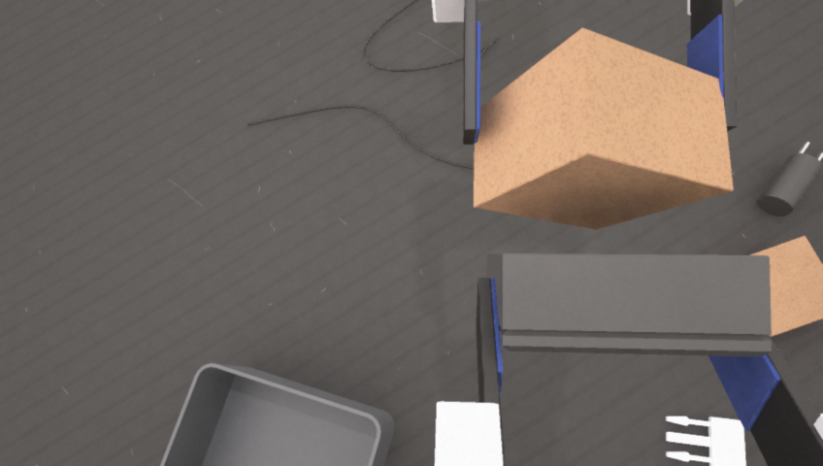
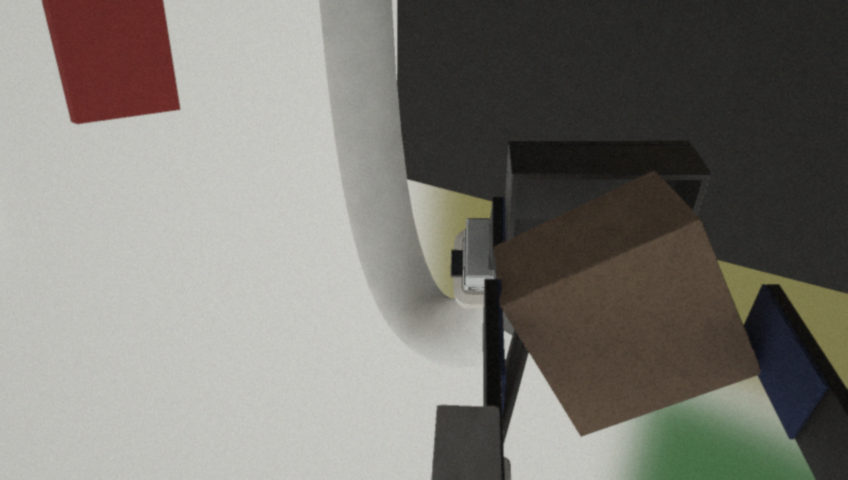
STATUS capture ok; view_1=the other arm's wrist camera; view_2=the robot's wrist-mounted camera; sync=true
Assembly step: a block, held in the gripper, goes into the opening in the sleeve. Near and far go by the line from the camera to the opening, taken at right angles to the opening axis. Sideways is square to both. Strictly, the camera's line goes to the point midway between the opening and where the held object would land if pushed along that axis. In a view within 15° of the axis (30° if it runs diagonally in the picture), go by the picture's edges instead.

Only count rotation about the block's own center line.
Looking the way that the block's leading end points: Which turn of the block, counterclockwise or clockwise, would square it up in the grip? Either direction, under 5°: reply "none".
clockwise
